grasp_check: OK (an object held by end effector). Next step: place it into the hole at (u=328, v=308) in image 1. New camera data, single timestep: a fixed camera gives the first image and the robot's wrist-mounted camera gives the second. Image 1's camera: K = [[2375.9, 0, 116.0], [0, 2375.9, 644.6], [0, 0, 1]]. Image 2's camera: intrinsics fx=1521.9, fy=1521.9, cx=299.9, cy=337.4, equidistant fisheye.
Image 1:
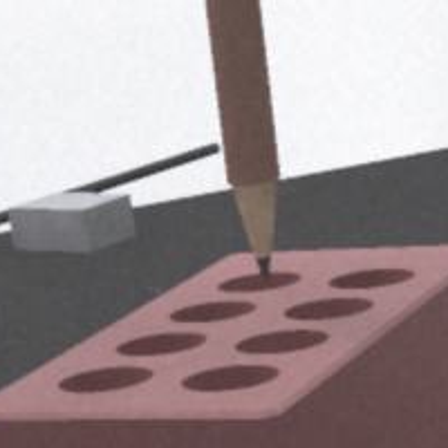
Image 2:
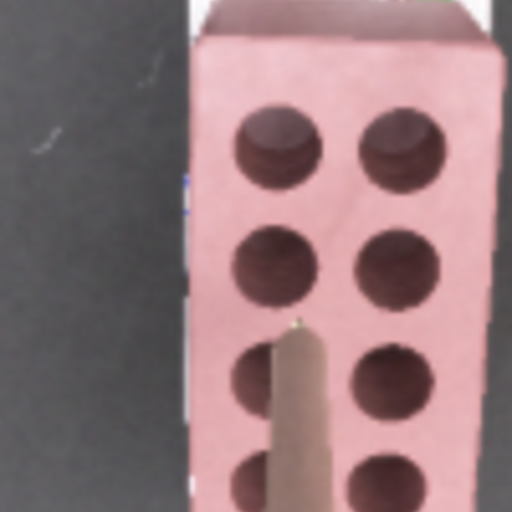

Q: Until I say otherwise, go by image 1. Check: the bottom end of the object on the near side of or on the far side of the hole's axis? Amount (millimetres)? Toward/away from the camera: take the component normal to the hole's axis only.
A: 10.1 mm to the near side
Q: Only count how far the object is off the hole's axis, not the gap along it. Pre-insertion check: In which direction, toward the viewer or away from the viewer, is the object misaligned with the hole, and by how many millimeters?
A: Toward the viewer, 10.1 mm
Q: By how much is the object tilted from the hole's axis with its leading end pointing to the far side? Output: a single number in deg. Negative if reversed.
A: 1
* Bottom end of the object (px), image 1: [265, 281]
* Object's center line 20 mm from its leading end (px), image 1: [248, 134]
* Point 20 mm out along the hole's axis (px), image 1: [314, 167]
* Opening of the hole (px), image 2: [272, 380]
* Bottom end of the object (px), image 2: [299, 319]
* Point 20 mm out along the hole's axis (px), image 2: [270, 435]
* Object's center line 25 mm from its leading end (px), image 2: [299, 381]
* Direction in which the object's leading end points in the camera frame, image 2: [0.00, -0.33, 0.94]
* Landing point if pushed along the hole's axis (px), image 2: [299, 303]
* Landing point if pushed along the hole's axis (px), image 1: [271, 332]
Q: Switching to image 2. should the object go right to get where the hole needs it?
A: no
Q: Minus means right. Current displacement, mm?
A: -3.8 mm
